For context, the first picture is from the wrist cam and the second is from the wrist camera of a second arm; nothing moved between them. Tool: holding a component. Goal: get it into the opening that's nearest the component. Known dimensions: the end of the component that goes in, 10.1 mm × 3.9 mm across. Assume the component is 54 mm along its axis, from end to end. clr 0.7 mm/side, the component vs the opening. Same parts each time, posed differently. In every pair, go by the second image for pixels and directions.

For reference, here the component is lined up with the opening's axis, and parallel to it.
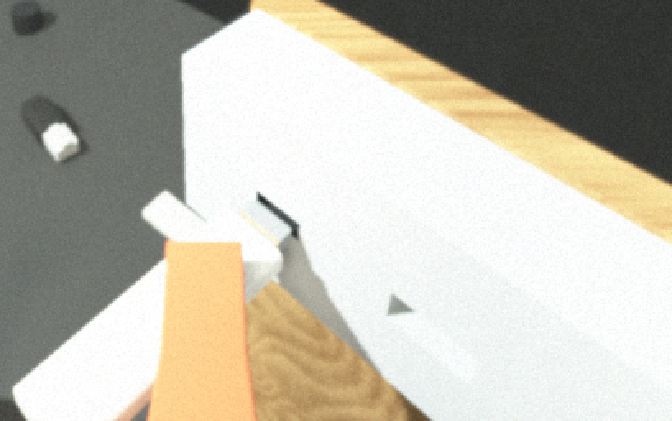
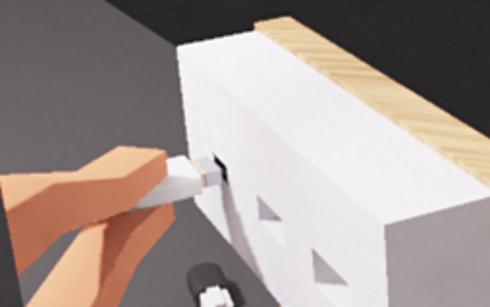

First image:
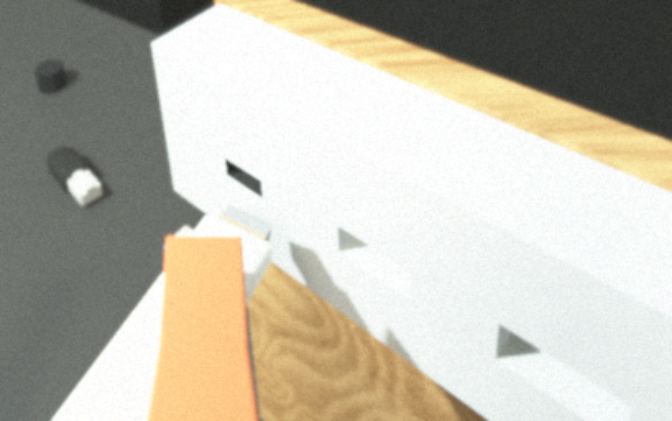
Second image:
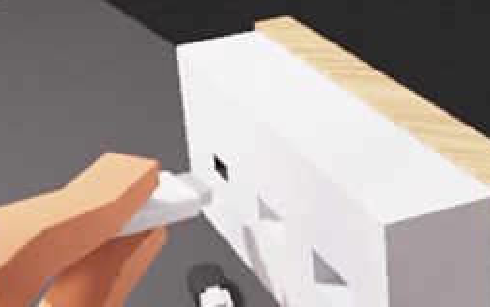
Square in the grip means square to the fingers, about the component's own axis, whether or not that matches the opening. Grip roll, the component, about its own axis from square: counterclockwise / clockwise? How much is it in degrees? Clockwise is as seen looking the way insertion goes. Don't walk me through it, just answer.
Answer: 1.7° clockwise
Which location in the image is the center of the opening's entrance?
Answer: (220, 168)
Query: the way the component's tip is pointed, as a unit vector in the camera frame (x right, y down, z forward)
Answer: [0.75, -0.17, 0.63]

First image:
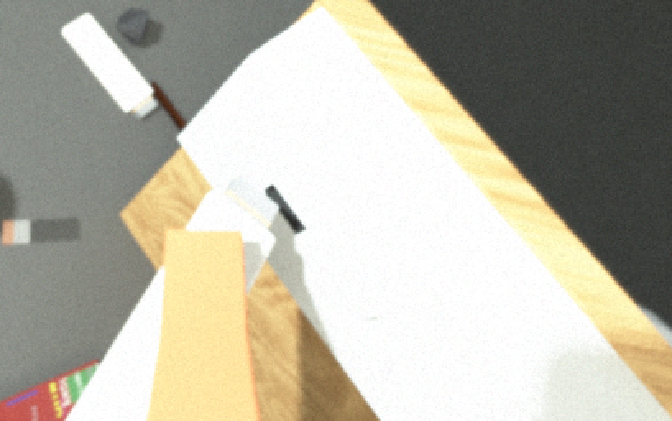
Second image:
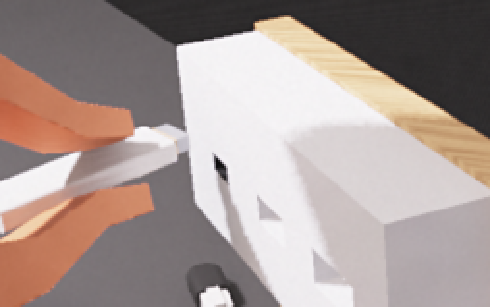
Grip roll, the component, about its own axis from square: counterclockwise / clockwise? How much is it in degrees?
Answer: 30.3° clockwise
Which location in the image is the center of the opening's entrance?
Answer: (220, 168)
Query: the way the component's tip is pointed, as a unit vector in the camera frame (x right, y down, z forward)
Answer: [0.76, -0.32, 0.56]
